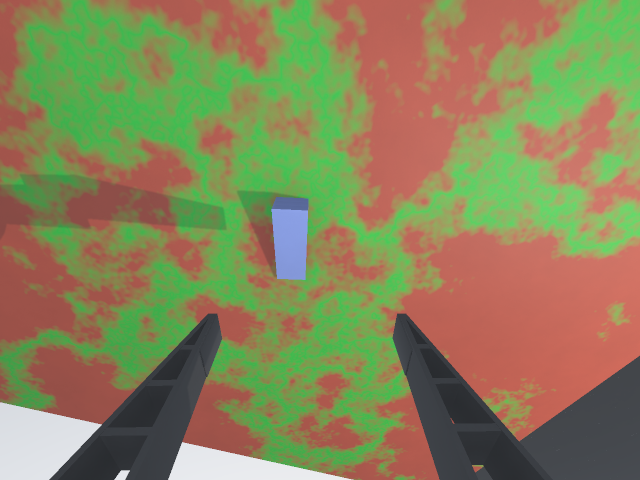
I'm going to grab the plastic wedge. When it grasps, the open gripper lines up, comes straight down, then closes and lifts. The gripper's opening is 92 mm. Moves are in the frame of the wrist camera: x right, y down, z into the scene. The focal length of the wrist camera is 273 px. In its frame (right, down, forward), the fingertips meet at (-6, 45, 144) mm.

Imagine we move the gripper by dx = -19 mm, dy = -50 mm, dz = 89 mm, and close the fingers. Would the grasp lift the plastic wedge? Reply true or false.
true

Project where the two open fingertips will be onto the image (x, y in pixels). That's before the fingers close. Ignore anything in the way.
(236, 234) and (344, 235)

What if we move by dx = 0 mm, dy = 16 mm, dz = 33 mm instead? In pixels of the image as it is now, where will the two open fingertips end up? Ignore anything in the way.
(238, 334) and (380, 333)

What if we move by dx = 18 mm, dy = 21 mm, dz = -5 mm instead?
(252, 371) and (433, 370)
